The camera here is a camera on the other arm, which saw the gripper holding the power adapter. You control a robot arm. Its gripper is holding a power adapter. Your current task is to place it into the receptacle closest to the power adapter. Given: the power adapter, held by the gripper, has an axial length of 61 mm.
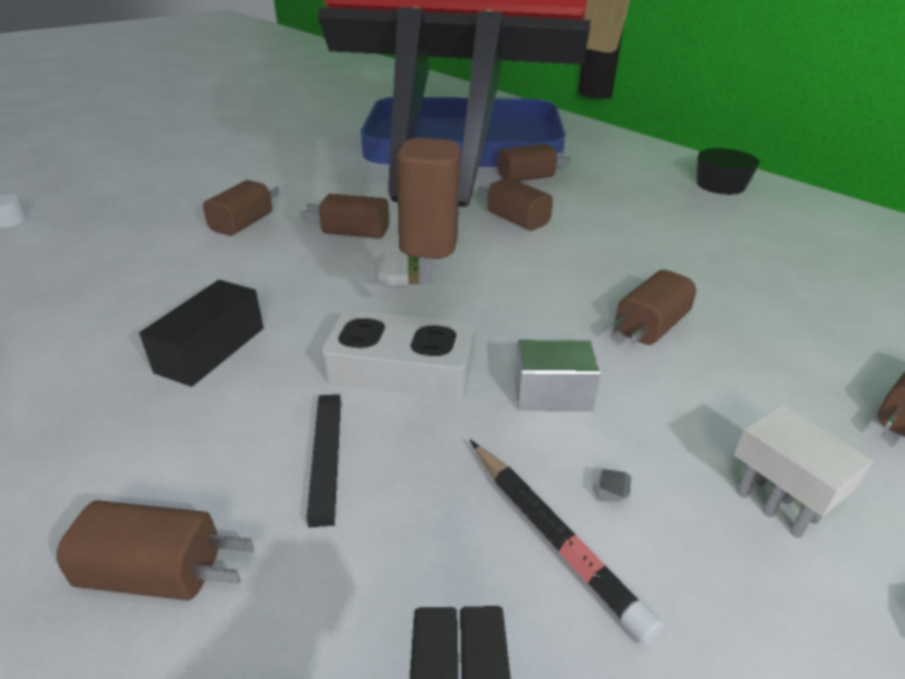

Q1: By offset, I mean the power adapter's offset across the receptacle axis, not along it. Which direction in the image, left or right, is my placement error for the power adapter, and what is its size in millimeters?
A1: Left, 2 mm
